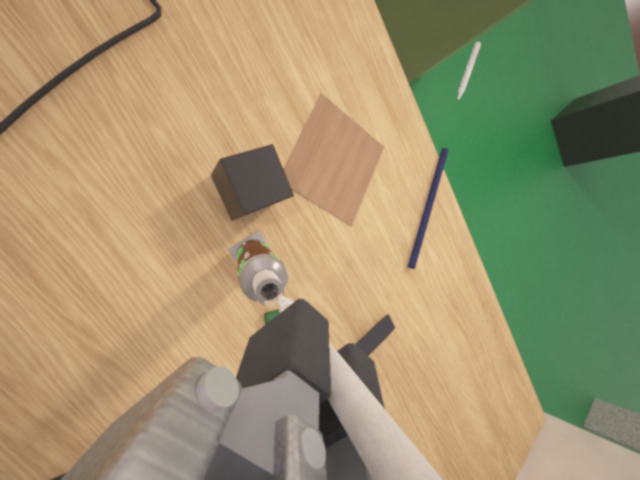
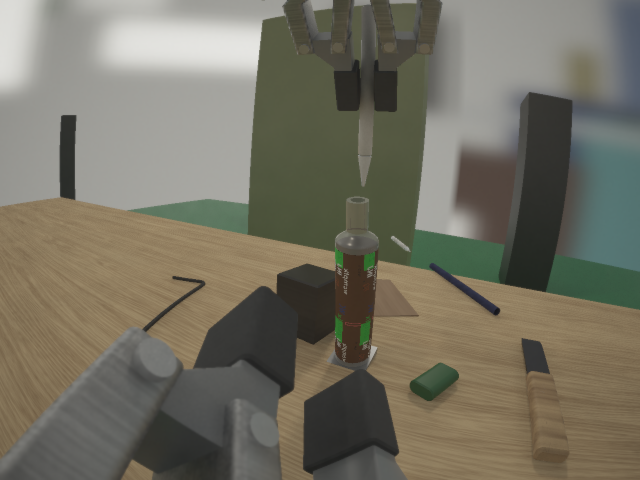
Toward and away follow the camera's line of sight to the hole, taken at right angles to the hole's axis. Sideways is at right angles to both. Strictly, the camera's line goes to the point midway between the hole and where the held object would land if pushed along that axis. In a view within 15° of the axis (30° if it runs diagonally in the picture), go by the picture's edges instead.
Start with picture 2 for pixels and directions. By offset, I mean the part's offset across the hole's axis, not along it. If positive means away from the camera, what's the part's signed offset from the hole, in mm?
+1.8 mm
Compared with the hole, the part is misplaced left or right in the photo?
Right
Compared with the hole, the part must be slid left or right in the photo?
Left
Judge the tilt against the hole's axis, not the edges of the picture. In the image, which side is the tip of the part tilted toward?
Left
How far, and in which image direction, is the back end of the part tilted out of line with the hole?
2° to the right
